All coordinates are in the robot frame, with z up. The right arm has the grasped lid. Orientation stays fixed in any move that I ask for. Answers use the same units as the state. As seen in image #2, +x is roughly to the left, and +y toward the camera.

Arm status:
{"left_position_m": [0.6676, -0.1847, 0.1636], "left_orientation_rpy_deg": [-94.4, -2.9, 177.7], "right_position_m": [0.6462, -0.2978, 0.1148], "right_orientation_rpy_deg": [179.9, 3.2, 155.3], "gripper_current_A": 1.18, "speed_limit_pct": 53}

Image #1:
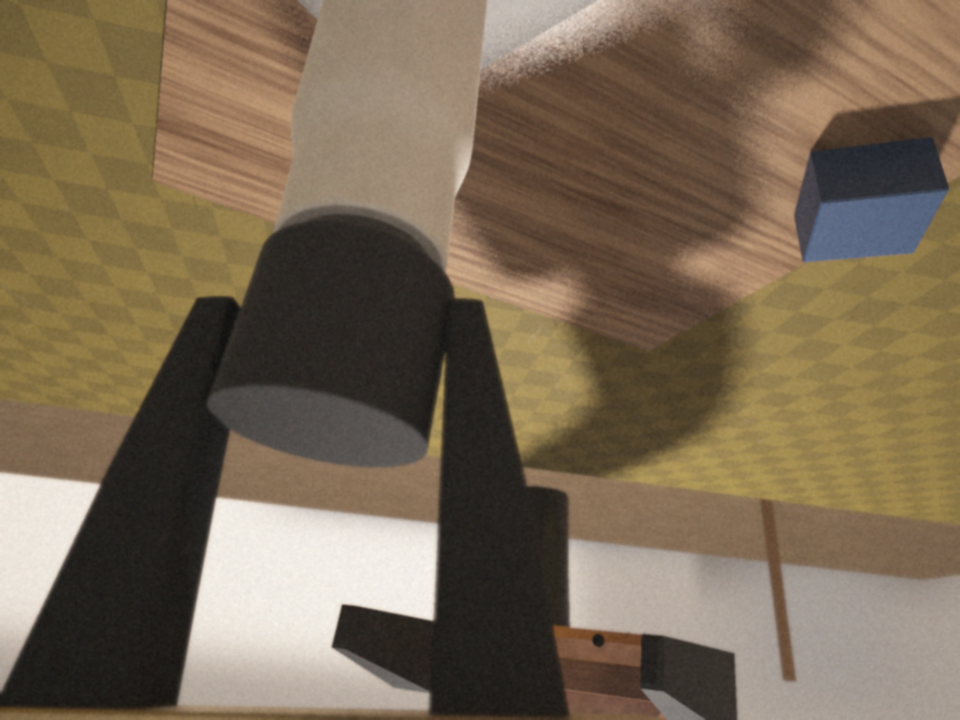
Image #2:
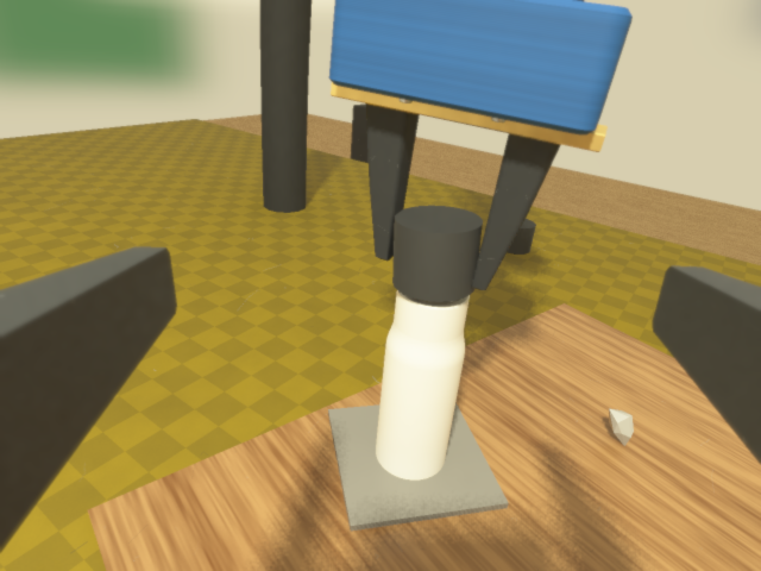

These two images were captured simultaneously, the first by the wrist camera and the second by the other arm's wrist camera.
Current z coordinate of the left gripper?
0.1636 m

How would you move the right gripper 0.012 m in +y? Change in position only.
[0.0000, 0.0120, 0.0000]

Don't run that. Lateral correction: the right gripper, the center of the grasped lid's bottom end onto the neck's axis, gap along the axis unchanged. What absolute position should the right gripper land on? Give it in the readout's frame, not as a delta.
[0.6456, -0.2993, 0.1148]
